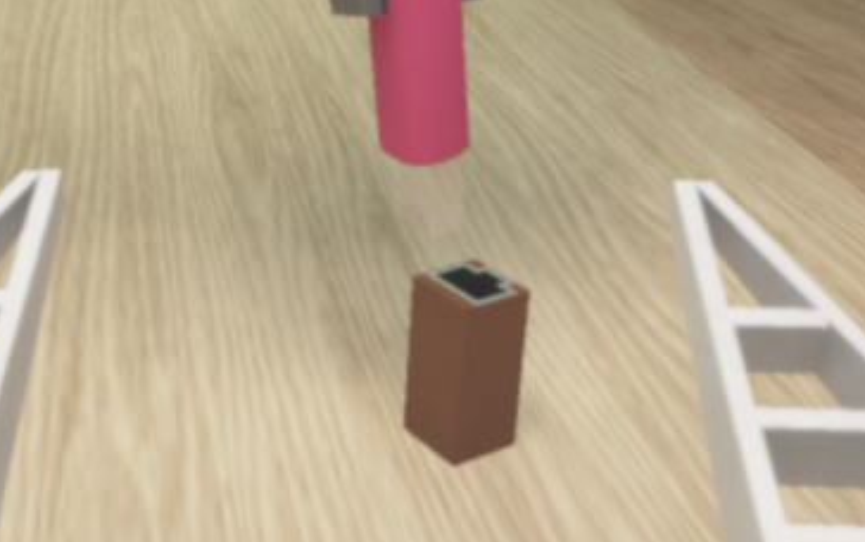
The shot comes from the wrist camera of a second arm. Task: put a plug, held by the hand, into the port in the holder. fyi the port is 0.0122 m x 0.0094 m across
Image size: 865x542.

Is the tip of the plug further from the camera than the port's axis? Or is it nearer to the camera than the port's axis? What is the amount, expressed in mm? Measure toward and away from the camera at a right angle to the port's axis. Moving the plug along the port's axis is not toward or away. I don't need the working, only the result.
Further, 8.2 mm
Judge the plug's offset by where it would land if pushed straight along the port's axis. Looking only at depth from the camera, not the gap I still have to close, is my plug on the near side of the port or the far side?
It's on the far side.
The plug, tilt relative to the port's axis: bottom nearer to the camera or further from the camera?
Further
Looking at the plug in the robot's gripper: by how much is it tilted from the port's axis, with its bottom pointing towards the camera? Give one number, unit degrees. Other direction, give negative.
-6
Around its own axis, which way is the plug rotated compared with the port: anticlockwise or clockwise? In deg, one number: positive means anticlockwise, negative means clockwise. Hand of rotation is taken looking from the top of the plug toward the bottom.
0
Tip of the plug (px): [429, 220]
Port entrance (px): [470, 283]
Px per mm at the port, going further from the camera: 2.5
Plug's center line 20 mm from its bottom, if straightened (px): [436, 117]
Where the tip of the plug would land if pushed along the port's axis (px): [426, 260]
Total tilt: 9°
